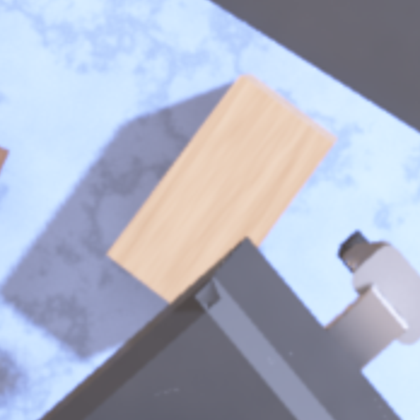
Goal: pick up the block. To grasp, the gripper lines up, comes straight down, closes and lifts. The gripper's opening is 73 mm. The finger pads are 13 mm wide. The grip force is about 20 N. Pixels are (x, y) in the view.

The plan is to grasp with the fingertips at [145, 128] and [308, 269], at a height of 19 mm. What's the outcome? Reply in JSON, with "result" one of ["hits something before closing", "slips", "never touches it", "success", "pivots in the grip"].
{"result": "success"}
